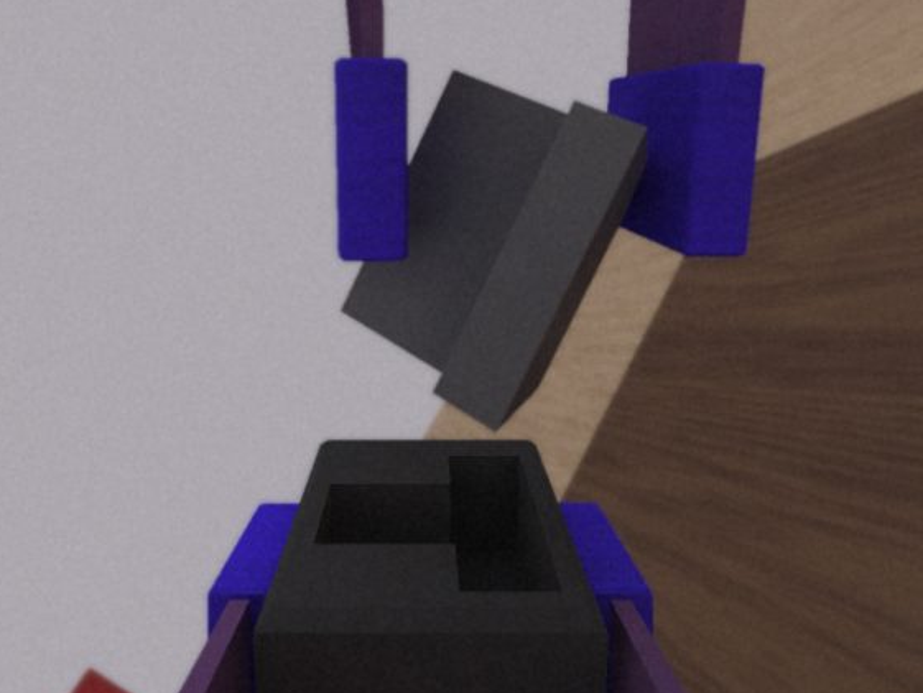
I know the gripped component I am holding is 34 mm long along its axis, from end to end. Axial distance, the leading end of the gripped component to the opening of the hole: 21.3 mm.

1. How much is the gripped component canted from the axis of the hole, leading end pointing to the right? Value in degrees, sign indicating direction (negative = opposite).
-25
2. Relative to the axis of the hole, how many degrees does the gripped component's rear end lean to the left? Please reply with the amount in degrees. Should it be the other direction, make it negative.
-25
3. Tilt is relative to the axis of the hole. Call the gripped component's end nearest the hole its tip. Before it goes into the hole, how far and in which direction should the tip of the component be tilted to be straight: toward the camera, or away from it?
3° away from the camera
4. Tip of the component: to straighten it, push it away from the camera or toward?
Away
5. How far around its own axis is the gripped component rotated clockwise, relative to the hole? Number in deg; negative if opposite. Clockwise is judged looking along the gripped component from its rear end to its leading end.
+23
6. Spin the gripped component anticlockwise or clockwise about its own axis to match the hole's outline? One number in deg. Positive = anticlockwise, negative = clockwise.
+23
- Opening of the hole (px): (429, 511)
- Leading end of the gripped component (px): (433, 355)
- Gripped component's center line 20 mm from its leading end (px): (501, 215)
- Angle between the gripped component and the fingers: 25 degrees
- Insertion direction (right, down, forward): [0.00, 0.99, 0.12]
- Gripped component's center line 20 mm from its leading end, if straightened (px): (434, 200)
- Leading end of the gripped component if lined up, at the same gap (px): (430, 356)
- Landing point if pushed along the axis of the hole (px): (433, 510)
